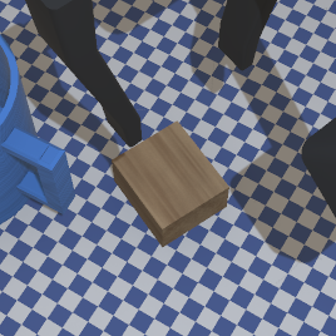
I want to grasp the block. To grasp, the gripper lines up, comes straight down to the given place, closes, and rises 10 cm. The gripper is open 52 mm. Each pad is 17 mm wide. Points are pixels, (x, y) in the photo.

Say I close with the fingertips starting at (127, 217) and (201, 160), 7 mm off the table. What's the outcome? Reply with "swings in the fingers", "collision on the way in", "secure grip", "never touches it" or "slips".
secure grip
